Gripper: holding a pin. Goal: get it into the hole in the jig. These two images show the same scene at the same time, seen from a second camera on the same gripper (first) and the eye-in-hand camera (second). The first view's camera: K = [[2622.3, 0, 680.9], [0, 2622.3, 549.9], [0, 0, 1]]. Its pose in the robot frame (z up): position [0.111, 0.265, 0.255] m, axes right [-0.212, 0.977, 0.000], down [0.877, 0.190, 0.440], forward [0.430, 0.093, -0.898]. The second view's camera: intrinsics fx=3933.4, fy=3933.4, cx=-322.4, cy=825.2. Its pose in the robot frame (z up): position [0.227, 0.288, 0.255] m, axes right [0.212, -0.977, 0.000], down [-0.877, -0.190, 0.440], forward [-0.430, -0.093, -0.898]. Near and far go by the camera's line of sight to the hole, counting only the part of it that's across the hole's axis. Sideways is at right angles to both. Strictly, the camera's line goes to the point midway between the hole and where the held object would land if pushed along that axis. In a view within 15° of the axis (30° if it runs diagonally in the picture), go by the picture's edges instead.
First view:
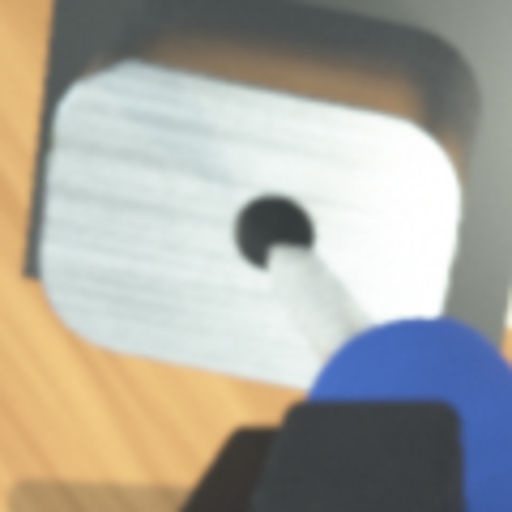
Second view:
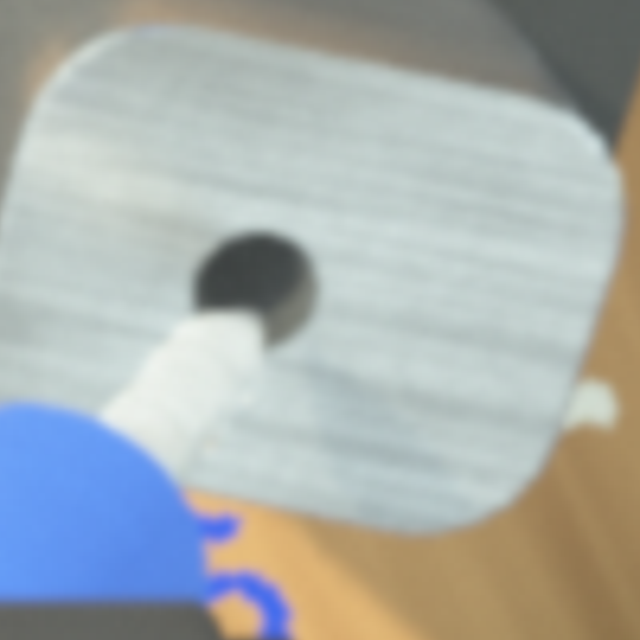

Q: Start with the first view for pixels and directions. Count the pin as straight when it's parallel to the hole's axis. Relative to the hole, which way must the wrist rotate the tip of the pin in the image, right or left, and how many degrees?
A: Right, 20 degrees
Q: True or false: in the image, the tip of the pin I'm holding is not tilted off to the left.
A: False
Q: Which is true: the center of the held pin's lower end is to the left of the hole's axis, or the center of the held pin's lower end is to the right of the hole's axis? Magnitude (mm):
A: 0 mm
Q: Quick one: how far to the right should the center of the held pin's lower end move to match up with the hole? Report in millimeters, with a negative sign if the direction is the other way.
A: 0
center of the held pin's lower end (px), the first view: (275,249)
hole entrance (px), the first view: (274,234)
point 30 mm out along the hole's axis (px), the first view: (203,403)
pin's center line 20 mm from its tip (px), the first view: (354,350)
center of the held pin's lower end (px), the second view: (252,317)
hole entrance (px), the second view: (255,292)
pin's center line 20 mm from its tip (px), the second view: (129,464)
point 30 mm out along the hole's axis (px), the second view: (356,537)
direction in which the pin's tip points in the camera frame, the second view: [0.37, -0.41, 0.83]
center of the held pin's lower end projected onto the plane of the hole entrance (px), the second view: (243,293)
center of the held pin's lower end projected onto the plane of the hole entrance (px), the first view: (282,232)
